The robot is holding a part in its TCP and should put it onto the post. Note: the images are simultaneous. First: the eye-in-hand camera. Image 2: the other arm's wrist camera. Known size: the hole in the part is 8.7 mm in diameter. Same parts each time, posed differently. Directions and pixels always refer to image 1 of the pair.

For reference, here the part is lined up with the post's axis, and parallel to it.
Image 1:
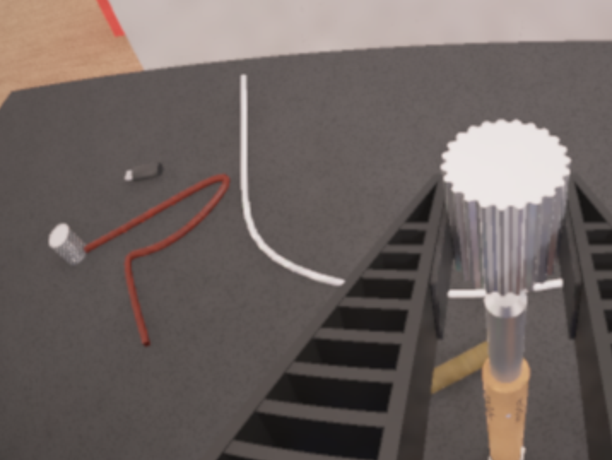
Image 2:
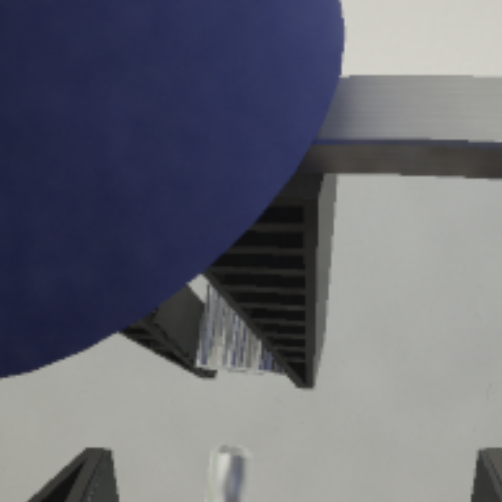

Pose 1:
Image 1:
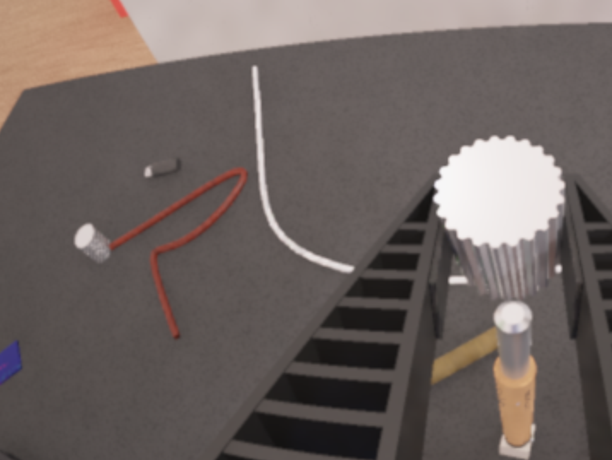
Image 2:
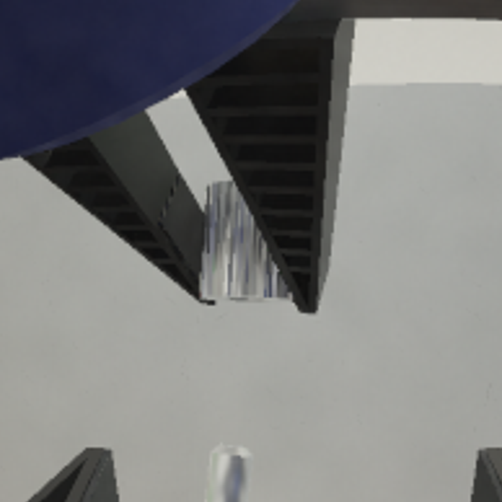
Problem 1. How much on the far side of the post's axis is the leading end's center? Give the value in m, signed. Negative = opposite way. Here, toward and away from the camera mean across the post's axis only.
-0.0015
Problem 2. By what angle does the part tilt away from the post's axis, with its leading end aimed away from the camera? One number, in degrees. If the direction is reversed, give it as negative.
+7
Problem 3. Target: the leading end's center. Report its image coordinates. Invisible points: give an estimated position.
(509, 253)
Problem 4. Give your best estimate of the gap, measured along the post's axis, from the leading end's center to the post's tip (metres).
0.0288
